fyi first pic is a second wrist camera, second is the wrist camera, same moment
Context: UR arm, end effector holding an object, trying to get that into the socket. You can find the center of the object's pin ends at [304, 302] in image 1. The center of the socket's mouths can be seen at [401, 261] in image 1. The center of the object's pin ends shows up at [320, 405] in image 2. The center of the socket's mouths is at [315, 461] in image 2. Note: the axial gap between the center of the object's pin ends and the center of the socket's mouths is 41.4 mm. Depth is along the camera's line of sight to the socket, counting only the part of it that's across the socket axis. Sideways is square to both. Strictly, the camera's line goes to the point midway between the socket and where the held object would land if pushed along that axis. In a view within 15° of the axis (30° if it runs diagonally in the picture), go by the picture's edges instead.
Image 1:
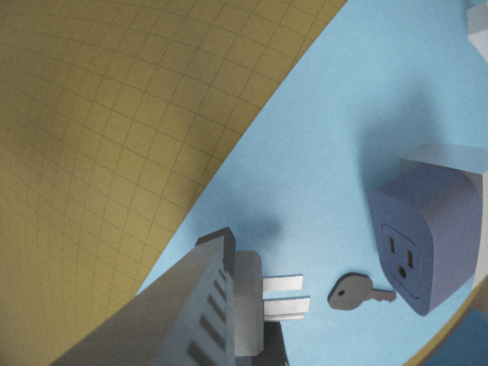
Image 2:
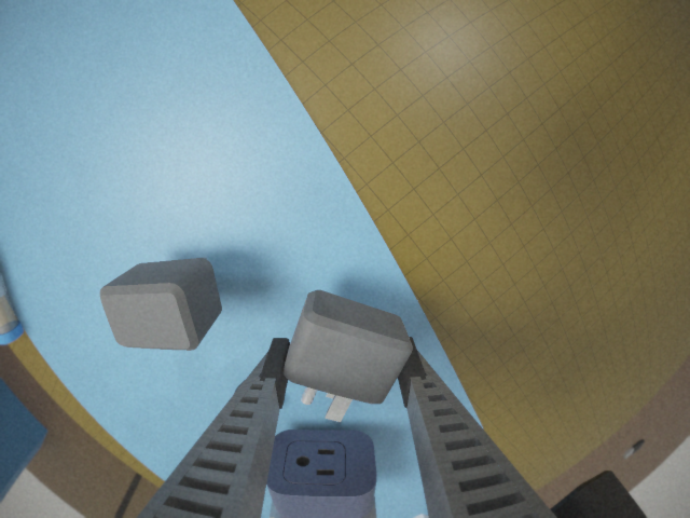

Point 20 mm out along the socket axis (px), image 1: [359, 285]
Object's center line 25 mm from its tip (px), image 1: [235, 305]
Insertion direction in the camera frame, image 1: [0.91, -0.40, -0.08]
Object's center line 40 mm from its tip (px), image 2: [357, 323]
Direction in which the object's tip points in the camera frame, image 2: [-0.35, 0.90, 0.26]
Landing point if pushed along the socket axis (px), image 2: [324, 462]
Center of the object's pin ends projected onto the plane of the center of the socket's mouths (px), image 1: [400, 252]
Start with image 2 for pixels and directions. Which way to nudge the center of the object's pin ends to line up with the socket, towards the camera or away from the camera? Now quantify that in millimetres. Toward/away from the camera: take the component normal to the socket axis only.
Away, 0.8 mm
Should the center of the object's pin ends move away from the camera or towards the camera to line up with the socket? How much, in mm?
Away, 0.8 mm
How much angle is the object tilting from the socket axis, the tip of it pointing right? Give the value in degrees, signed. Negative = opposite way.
-21
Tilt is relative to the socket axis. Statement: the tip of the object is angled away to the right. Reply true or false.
false
